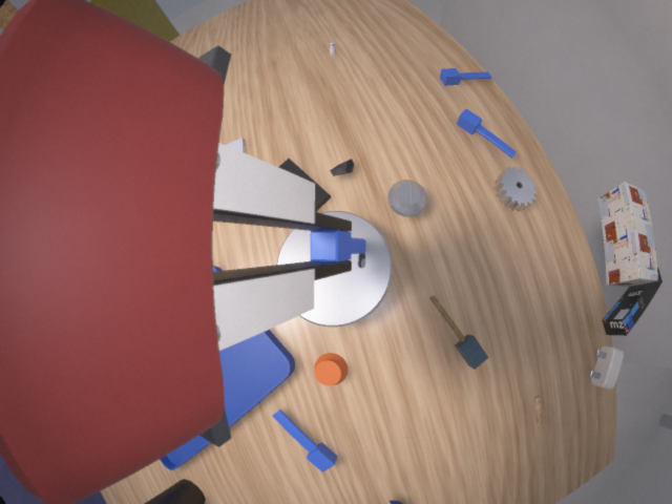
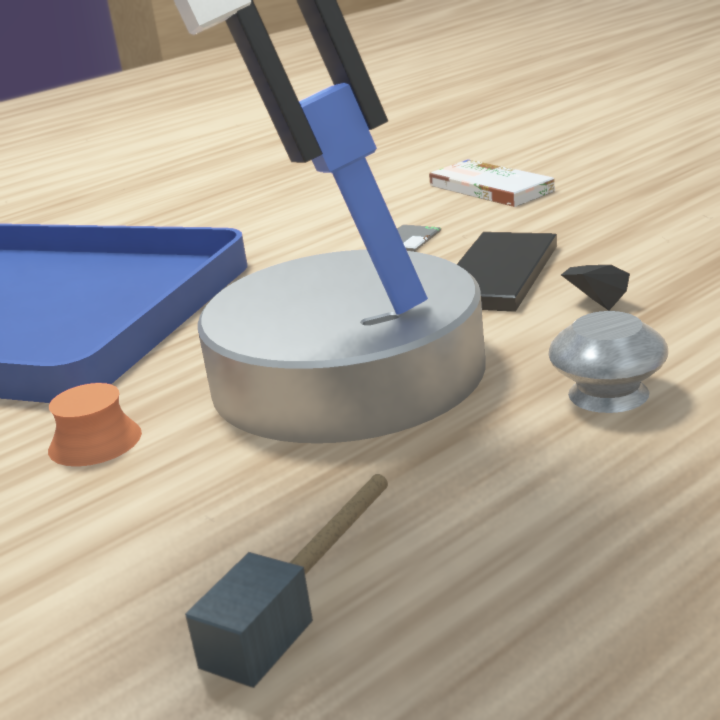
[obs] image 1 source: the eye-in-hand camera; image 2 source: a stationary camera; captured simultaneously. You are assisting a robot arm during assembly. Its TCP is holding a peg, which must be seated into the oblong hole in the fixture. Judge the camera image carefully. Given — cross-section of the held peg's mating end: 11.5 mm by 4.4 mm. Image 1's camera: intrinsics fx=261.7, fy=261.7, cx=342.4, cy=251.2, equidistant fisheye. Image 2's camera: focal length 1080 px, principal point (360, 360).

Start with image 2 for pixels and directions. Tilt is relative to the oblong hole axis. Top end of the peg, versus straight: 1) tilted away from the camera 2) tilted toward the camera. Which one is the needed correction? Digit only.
2
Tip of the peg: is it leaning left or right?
Right.
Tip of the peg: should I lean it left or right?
Left.
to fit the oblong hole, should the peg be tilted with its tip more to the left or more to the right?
left
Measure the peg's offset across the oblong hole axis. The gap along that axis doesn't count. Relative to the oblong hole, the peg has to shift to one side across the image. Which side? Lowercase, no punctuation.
left
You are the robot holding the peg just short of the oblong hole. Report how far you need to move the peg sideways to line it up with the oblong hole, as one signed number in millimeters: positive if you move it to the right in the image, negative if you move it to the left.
-10 mm
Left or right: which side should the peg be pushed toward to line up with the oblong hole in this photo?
left
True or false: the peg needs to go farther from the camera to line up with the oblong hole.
False
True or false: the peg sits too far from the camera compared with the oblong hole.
True
